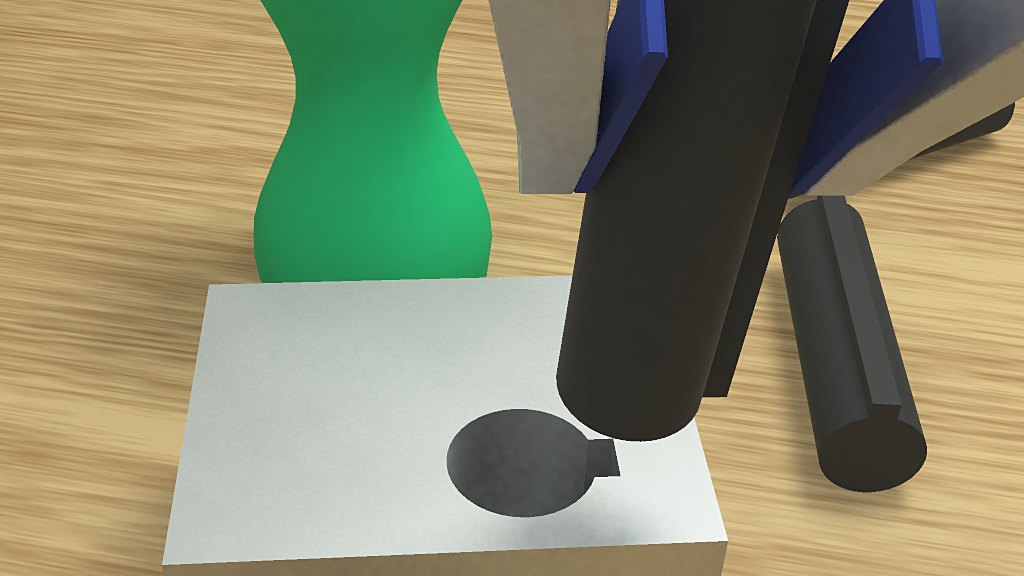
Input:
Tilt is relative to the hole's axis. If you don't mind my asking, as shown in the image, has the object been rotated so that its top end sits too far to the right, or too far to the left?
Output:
Its top end sits 4° too far to the right.
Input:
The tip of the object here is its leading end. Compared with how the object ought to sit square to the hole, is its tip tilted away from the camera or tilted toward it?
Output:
Away from the camera
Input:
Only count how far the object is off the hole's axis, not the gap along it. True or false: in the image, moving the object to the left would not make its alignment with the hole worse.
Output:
True
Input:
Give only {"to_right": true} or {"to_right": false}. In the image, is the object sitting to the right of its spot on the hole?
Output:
{"to_right": true}
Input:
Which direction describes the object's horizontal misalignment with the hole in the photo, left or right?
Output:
Right
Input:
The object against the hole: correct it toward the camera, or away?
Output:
away
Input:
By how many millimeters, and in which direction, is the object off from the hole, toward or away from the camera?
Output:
6.6 mm toward the camera
